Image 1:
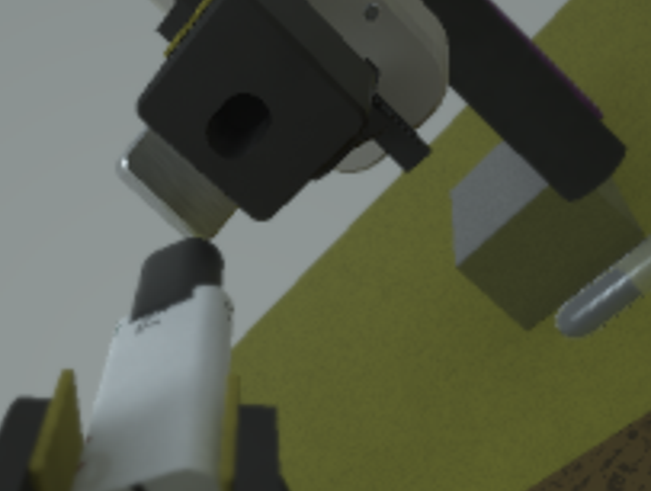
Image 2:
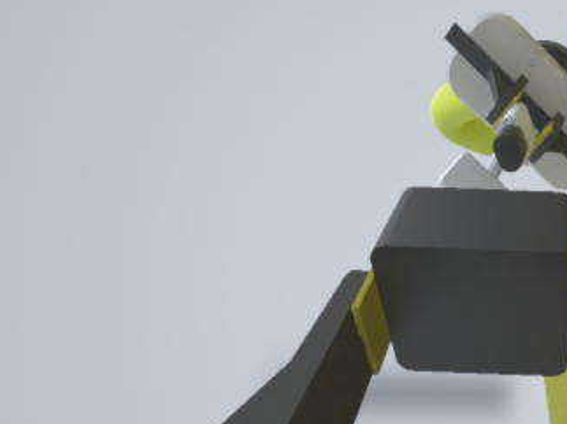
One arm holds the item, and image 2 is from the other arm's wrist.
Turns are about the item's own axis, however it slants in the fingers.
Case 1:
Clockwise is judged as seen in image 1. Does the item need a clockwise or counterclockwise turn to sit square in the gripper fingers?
clockwise
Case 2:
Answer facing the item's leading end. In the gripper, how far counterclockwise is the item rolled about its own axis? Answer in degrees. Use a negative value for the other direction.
-26
